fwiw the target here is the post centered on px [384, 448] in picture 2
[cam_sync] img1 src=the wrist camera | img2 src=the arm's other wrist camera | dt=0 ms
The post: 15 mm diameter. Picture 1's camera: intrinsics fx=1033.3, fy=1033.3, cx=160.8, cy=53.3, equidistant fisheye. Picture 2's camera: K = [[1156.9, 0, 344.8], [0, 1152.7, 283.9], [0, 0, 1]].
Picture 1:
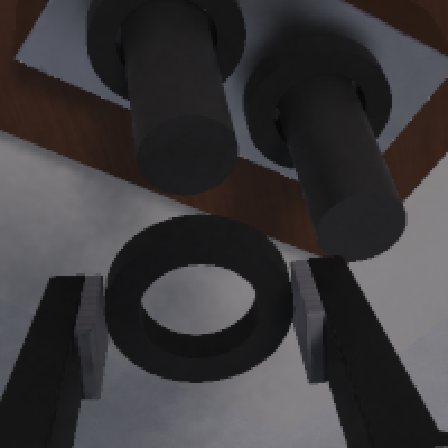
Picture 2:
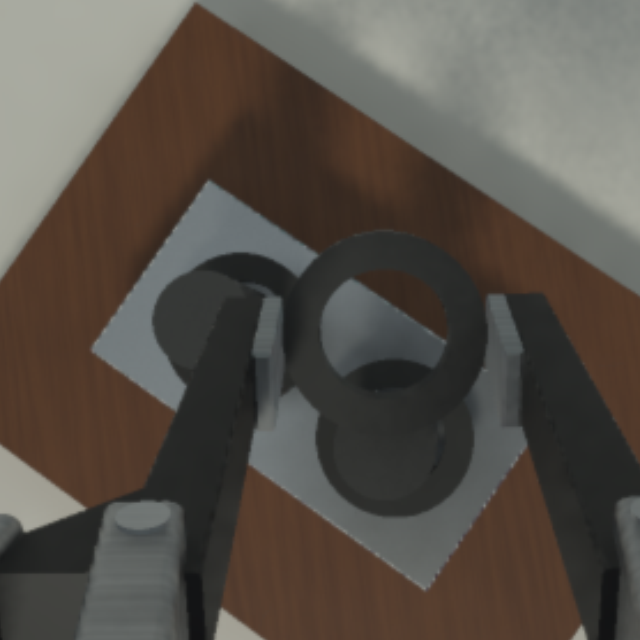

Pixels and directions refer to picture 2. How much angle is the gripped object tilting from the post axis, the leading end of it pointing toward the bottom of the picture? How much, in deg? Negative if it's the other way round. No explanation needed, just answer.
-9

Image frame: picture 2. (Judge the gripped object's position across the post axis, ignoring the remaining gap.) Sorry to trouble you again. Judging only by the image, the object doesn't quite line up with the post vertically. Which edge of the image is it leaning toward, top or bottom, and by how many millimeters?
Top, 16.8 mm

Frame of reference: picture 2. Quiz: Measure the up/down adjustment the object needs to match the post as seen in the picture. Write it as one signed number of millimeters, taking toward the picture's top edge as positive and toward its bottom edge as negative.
-16.8 mm

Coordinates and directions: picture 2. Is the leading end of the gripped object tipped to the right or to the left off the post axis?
Left

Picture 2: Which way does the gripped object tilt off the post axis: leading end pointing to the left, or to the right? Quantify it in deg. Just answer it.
Left, 4°

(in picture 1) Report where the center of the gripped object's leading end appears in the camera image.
(198, 289)

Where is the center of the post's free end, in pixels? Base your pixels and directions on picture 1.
(188, 156)

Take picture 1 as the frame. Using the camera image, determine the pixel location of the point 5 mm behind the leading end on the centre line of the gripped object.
(199, 310)

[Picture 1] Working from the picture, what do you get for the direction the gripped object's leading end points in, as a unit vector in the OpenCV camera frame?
[-0.01, -0.41, 0.91]

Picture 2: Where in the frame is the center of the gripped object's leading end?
(383, 329)

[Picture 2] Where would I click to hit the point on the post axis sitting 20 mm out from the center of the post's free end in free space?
(376, 457)

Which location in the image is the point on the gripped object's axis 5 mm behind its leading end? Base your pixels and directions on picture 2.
(384, 334)

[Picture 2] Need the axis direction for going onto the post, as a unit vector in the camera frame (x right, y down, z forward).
[0.09, 0.08, 0.99]

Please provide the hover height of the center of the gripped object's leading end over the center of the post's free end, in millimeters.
10.7 mm

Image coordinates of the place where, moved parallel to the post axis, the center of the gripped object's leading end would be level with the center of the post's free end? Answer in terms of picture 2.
(387, 332)

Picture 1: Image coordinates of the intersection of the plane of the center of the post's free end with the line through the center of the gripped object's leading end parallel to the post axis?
(189, 240)

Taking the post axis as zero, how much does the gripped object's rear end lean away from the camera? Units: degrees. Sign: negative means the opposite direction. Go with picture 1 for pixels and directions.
-9

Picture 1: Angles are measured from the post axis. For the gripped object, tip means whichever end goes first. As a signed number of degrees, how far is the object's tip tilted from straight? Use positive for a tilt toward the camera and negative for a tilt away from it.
-9°
